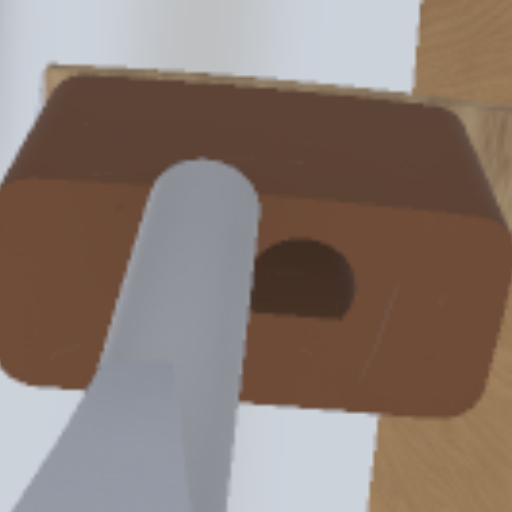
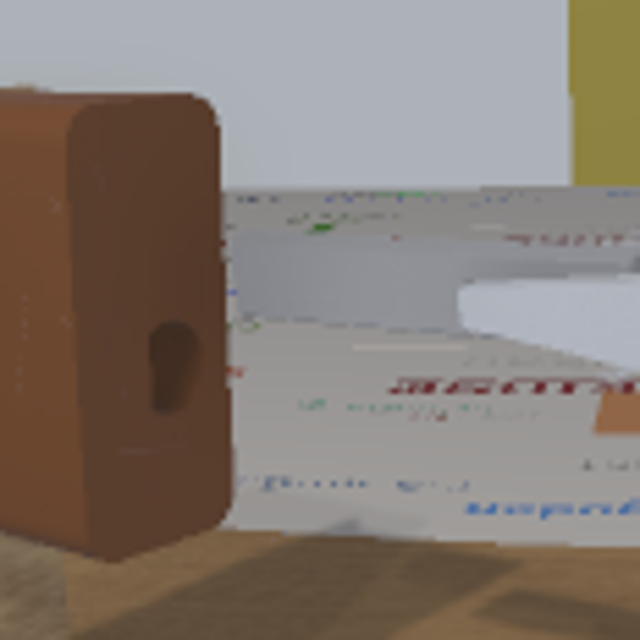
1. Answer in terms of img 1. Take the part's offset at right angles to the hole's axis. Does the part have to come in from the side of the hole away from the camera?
No

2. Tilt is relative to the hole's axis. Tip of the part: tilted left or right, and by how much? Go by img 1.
Right by 2.2°

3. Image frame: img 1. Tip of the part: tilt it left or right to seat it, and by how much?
Left by 2.2°

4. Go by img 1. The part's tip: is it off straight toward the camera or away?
Toward, by 2.8°.

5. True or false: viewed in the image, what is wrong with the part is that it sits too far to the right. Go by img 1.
False

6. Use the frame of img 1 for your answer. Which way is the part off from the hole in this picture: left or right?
left

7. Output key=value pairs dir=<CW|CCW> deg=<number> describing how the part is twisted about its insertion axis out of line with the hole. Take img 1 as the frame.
dir=CCW deg=5.1

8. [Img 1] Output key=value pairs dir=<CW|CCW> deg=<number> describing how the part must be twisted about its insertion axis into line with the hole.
dir=CW deg=5.1
